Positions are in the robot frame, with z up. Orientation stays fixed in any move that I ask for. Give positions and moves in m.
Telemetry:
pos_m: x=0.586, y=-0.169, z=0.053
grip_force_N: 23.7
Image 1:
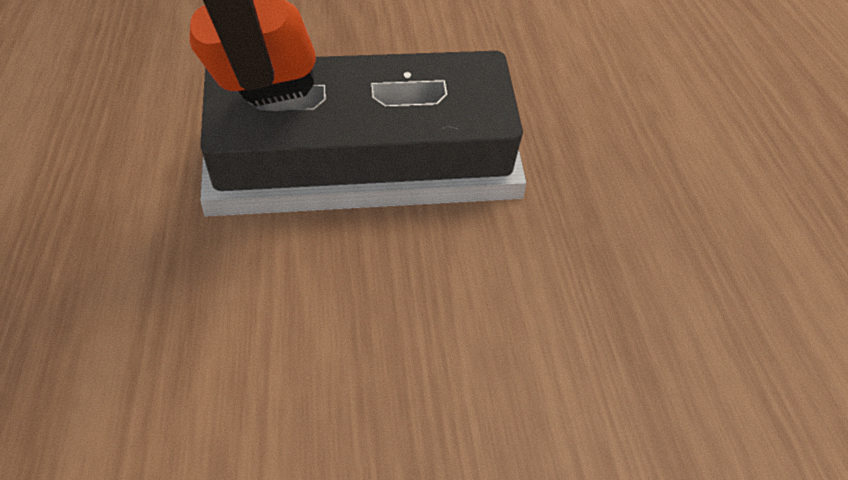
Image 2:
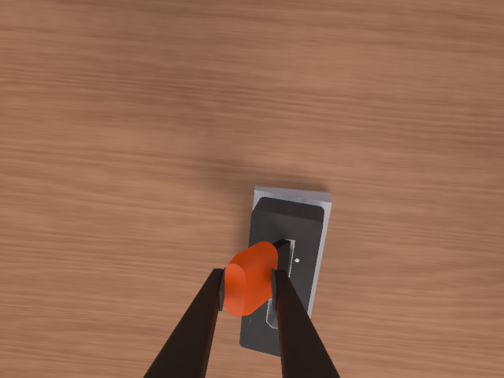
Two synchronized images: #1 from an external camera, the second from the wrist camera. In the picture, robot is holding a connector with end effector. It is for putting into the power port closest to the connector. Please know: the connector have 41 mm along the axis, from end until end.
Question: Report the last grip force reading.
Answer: 23.7 N
